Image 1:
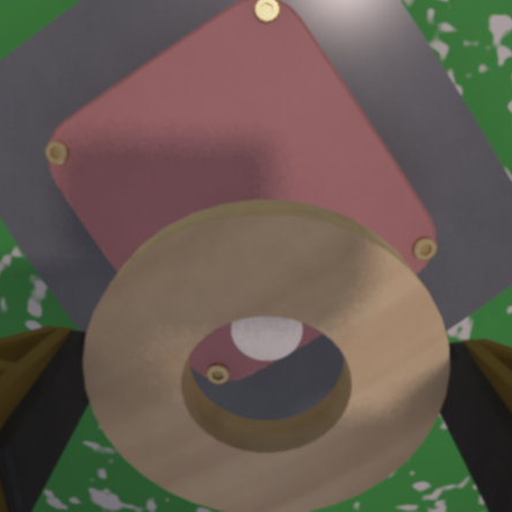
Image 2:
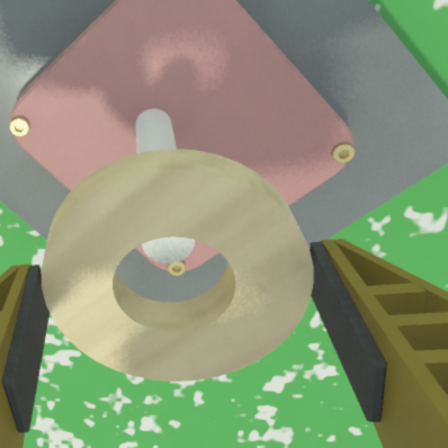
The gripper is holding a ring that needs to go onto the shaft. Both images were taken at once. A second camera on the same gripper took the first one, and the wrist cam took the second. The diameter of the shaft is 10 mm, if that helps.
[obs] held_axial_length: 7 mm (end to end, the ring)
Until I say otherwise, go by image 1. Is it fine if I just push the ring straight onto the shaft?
Yes. It's lined up and straight, so slide it straight on.
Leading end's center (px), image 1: (266, 360)
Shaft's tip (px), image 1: (266, 330)
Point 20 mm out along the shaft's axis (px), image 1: (266, 409)
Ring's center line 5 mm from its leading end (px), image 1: (266, 379)
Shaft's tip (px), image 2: (168, 242)
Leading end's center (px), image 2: (169, 258)
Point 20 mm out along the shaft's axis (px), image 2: (177, 319)
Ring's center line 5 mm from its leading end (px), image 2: (172, 277)
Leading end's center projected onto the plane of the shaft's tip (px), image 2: (167, 237)
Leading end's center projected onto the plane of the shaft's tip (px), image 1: (266, 338)

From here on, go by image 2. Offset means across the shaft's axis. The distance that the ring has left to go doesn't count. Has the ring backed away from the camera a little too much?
No
